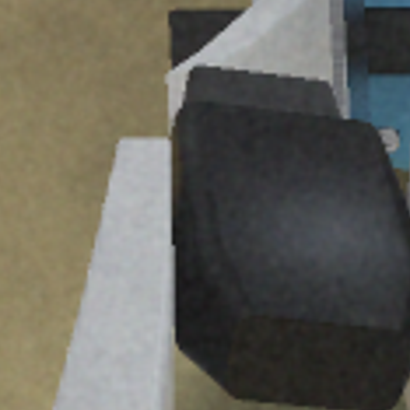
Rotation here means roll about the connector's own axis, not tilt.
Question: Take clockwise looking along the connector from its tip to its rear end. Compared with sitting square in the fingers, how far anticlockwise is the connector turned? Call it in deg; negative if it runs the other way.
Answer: 9
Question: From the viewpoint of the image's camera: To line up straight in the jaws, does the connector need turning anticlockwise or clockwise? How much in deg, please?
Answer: 9 degrees anticlockwise
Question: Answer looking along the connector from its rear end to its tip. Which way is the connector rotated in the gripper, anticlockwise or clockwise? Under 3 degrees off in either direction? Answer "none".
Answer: clockwise
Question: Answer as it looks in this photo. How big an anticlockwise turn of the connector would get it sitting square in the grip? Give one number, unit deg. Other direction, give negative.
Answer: 9
